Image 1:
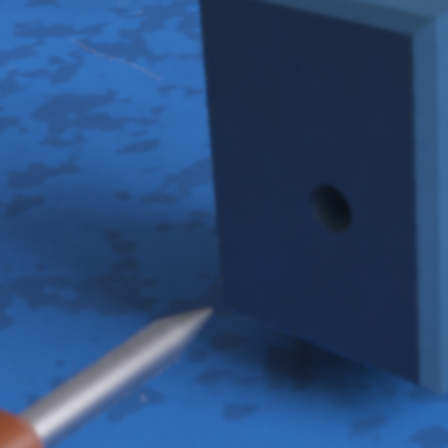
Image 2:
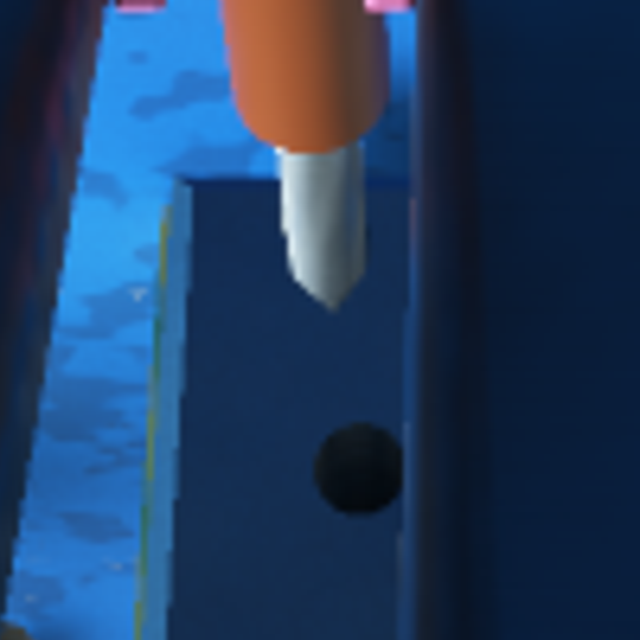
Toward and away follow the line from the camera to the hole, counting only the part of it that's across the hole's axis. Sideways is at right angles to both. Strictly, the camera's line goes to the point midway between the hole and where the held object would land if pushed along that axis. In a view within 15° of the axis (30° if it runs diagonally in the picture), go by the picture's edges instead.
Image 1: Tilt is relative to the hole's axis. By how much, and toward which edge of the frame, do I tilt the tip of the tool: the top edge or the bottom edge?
2.3° toward the bottom edge
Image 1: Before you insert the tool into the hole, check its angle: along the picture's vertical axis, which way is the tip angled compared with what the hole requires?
Up
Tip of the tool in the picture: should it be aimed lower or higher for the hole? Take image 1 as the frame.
lower
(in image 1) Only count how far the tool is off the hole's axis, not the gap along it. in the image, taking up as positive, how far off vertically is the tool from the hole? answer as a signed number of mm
-2.6 mm
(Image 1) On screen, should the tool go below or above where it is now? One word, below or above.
above
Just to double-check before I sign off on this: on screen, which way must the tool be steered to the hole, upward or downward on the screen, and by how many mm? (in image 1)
Upward, 2.6 mm
